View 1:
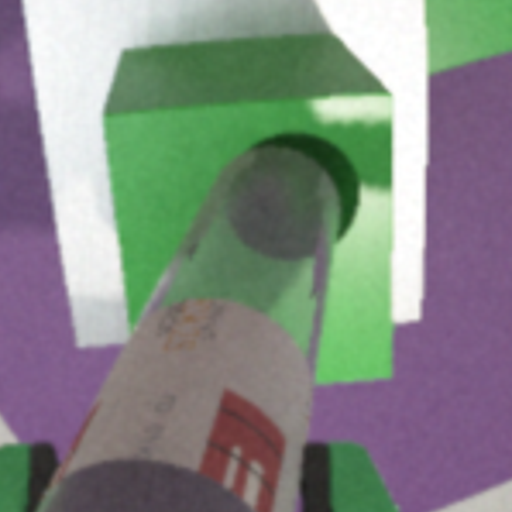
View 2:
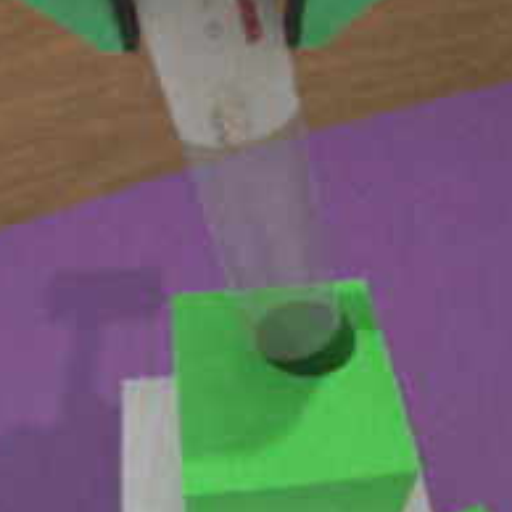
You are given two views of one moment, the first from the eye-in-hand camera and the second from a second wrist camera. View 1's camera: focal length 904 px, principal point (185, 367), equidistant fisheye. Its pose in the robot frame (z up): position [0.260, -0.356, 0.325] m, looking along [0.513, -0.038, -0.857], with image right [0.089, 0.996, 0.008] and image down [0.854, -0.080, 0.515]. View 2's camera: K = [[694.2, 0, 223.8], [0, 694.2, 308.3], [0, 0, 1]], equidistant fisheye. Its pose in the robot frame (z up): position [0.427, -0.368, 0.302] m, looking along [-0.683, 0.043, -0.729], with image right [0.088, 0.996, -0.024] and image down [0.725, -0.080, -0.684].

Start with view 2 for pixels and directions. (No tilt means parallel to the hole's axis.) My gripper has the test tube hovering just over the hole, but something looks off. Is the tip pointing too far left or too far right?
Too far right.
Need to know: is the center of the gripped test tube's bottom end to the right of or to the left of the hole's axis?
left
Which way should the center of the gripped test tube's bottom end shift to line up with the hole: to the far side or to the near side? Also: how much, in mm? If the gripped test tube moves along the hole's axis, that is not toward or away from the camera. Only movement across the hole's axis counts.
far side, 0.6 mm
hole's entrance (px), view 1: (293, 198)
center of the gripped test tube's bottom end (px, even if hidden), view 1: (274, 207)
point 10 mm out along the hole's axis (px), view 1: (299, 218)
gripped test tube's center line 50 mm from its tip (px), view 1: (229, 343)
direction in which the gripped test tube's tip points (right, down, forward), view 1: [0.20, -0.50, 0.84]
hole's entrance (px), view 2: (306, 337)
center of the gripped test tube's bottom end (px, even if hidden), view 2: (292, 324)
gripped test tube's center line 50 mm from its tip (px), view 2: (248, 155)
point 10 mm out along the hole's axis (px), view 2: (309, 309)
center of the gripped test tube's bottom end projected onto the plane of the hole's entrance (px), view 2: (291, 337)
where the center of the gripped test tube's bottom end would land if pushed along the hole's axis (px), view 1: (271, 198)
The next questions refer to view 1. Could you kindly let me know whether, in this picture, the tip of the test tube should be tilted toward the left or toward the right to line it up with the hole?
The tip should be tilted toward the left.
